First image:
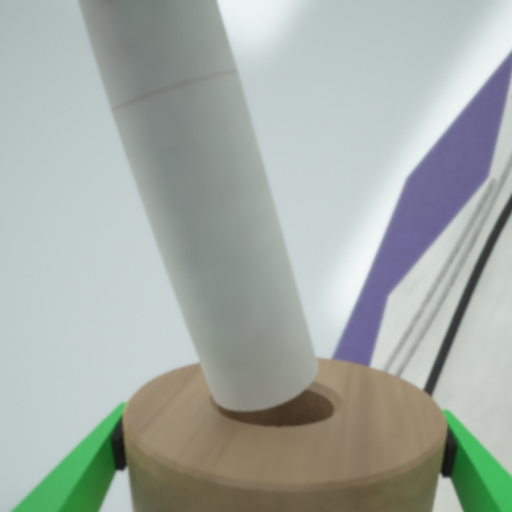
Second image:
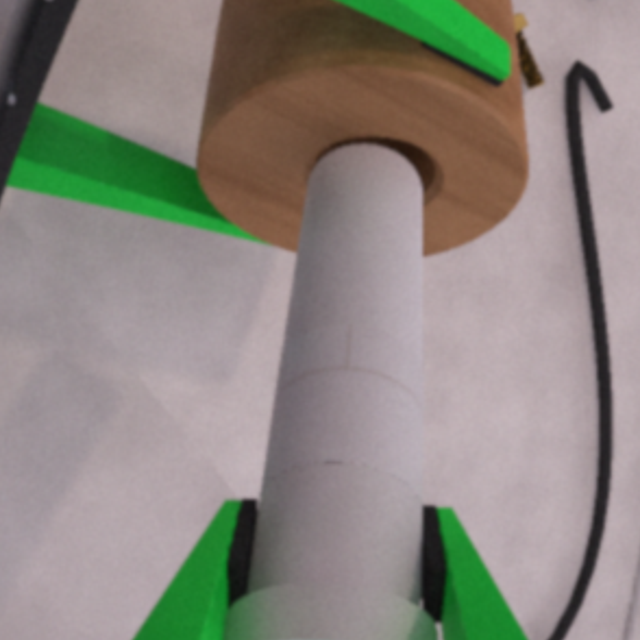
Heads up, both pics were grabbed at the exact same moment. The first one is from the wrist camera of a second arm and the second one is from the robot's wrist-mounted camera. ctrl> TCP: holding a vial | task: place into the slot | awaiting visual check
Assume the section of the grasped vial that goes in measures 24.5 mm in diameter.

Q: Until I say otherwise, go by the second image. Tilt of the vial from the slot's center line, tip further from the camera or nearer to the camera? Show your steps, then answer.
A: If it were straight, the vial would be seen about 55° from end-on
It's seen about 35° from end-on
Its rear end leans 55 - 35 = 20° nearer to the camera, so its tip points further from the camera
=> Further
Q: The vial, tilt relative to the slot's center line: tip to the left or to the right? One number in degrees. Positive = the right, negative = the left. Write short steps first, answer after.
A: Tip at [364, 189]
50 mm back along its center line: [352, 355]
If it were straight, that would be at [358, 406]
The difference has a component of 6.7 px to the left
At about 5.5 px/mm, that's 6.7 / 5.5 = 1.2 mm
Its rear end leans asin(1.2 / 50) = 1° that way, so its tip points to the right
=> 1
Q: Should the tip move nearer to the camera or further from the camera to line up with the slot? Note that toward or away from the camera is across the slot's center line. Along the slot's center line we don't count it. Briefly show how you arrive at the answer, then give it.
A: The second image: tip at [364, 189], slot at [373, 179]
The first image: tip at [265, 381], slot at [276, 398]
Let g be the gap along the axis, d the offset away from the second image's camera, and s the offset to the right in the second image
s ≈ -1.9 mm
In the second image it looks 2.2 mm out along the axis: 0.81 g + 0.58 d = 2.2
In the first image it looks -2.5 mm across the axis (right is positive): 0.87 d - 0.5 s = -2.5
Solving: g = 5.6 mm, d = -4.0 mm
=> Further
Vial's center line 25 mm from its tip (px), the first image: [233, 279]
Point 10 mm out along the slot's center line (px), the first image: [277, 357]
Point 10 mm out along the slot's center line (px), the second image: [373, 216]
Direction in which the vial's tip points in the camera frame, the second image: [0.06, -0.77, 0.64]
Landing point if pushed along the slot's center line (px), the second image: [365, 168]
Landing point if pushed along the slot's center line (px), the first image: [265, 404]
